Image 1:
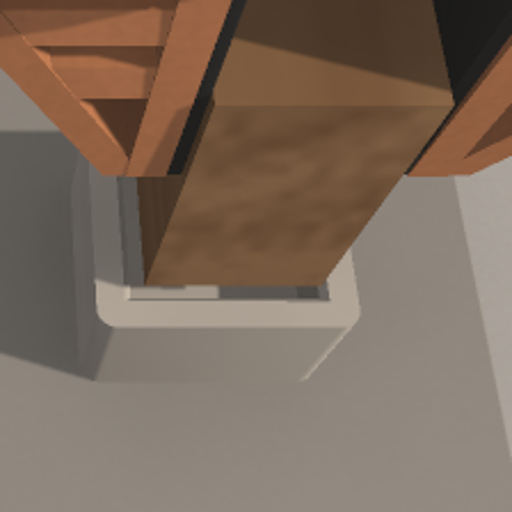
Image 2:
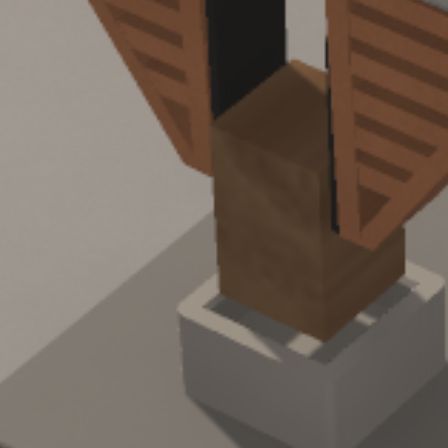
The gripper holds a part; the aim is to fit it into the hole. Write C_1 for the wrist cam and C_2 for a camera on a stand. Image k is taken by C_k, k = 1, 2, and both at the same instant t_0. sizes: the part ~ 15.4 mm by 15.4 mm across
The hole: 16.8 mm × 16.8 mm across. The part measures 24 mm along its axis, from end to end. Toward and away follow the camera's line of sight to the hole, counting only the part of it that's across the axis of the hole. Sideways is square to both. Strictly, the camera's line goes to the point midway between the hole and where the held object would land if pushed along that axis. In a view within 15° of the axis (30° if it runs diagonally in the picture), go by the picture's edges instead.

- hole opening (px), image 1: (218, 212)
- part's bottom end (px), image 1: (224, 209)
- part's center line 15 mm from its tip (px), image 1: (276, 99)
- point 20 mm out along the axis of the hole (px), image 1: (290, 59)
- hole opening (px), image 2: (311, 295)
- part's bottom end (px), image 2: (312, 283)
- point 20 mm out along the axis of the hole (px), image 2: (305, 156)
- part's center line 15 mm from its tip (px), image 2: (308, 180)
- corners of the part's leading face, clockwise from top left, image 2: (219, 293), (300, 226), (405, 274), (324, 343)
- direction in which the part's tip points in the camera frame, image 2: [0.01, 0.71, 0.70]
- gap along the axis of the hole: 1 mm
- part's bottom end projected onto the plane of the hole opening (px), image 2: (312, 292)
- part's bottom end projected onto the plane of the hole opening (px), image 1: (220, 217)

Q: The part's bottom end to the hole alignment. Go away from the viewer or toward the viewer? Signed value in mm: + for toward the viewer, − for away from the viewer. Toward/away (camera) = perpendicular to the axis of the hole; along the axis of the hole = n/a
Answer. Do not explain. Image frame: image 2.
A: 1

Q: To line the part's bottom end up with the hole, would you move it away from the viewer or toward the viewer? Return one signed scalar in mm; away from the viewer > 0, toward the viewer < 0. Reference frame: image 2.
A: -1

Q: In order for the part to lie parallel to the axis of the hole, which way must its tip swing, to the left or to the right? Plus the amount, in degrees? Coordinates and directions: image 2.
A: 0 deg

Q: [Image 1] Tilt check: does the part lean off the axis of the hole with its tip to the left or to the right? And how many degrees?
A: 0 deg
